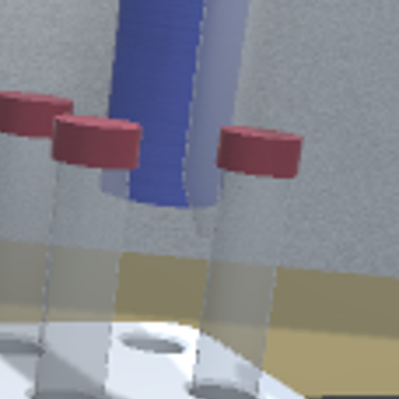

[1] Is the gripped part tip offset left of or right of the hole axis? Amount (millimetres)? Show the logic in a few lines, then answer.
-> Tip at (204, 235), hole at (154, 342)
Gap along the axis ≈ 21.7 mm
Pushed straight in, it lands at (190, 338)
Its miss has a component of 35.3 px right
Scale that way ≈ 4.91 px/mm
Offset = 35.3 / 4.91 = 7.2 mm
Final answer: 7.2 mm right

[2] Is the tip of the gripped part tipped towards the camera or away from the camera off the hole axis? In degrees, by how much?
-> 0°

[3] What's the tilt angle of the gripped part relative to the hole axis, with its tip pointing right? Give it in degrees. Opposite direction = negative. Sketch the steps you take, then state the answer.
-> Tip at (204, 235)
30 mm back along its center line: (224, 84)
If it were straight, that would be at (224, 84)
The difference has a component of 0.0 px left
At about 5.15 px/mm, that's 0.0 / 5.15 = 0.0 mm
Its tail end leans asin(0.0 / 30) = 0° that way
Final answer: 0
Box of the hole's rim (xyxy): [122, 332, 186, 352]
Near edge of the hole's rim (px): (152, 351)
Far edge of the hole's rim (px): (156, 333)
